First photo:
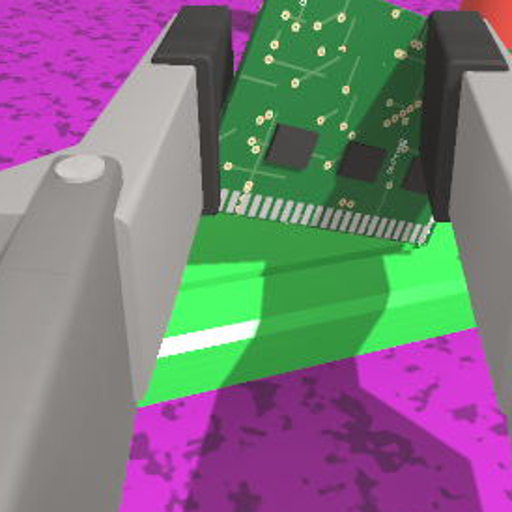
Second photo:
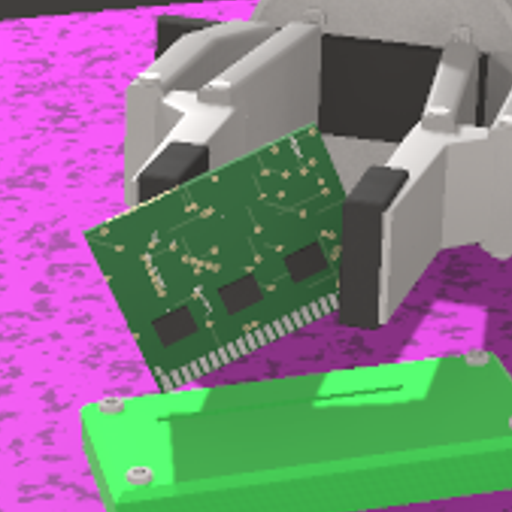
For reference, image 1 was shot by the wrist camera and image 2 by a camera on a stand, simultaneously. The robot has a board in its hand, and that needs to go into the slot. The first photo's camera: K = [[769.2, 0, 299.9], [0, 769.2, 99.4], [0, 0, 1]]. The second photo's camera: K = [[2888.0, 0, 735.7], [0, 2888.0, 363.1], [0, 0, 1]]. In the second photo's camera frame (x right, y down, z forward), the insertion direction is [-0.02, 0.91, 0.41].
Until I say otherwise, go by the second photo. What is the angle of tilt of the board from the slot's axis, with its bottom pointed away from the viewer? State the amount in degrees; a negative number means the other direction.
+7
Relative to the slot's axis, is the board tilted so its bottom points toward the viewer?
No
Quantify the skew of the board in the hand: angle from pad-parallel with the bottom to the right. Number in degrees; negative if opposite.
+20
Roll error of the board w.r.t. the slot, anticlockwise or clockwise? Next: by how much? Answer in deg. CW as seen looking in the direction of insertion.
Anticlockwise, 3°
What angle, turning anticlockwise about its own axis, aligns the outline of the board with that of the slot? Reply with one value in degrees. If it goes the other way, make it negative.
-3
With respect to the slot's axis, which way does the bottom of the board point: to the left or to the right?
Right
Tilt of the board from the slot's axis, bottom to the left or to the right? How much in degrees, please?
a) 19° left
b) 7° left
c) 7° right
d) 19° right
d
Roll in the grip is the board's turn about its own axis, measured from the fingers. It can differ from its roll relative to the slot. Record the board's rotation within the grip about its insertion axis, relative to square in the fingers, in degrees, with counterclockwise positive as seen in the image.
+32°
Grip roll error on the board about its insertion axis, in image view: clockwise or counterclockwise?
counterclockwise
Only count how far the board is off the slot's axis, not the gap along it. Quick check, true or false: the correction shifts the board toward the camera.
True
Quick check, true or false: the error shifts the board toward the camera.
False
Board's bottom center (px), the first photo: (318, 227)
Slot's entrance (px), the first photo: (300, 265)
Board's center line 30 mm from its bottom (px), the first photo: (386, 60)
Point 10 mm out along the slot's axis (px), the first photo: (304, 217)
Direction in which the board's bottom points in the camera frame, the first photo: [-0.36, 0.92, 0.17]
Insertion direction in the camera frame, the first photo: [-0.08, 0.93, 0.37]
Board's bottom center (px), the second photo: (273, 339)
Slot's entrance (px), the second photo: (281, 403)
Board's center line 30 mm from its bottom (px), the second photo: (216, 214)
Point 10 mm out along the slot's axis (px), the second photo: (279, 357)
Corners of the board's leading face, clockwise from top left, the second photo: (162, 391), (380, 284), (383, 287), (164, 395)
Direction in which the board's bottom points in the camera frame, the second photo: [0.28, 0.79, 0.54]
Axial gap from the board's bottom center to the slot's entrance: 11 mm
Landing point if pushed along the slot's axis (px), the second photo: (276, 391)
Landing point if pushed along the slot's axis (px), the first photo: (312, 284)
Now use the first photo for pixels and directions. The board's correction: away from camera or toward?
Away from the camera.
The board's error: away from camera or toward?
Toward the camera.
